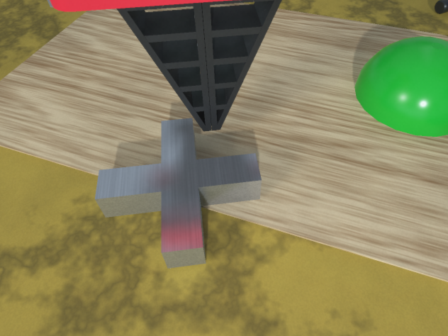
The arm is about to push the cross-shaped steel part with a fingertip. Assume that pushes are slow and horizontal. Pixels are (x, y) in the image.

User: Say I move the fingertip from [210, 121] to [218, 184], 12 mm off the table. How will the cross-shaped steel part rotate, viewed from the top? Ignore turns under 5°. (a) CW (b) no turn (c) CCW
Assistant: a
